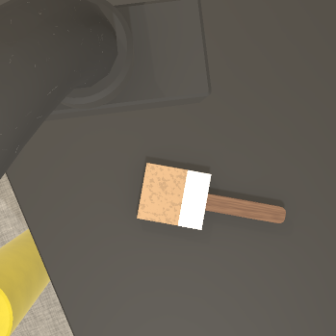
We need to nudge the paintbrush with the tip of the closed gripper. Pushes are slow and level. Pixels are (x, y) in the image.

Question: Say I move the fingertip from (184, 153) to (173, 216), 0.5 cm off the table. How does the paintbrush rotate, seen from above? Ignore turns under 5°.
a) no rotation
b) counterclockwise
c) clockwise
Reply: b
